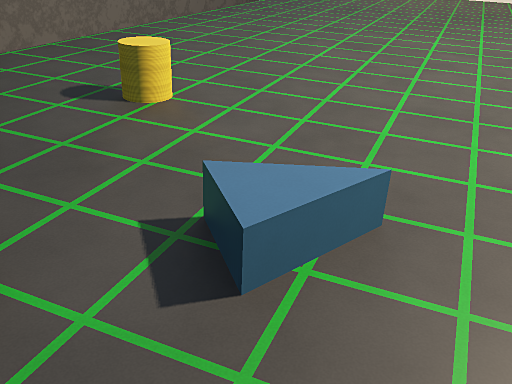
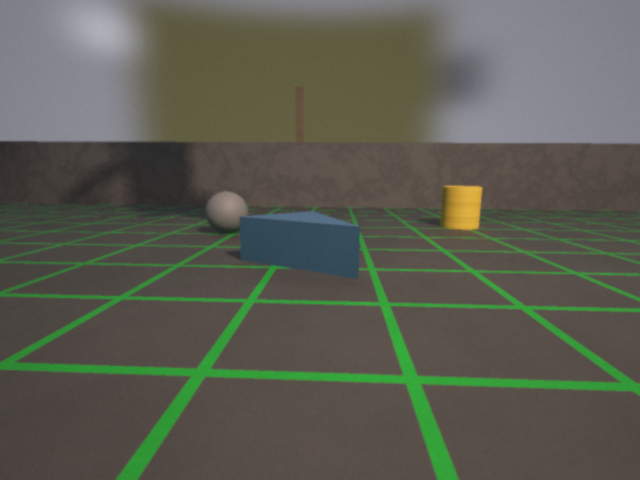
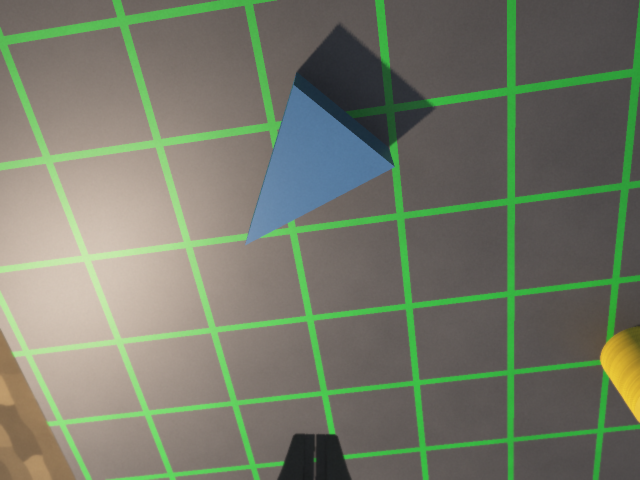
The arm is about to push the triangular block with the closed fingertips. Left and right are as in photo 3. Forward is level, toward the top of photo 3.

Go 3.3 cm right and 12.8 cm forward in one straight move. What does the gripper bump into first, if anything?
Nothing
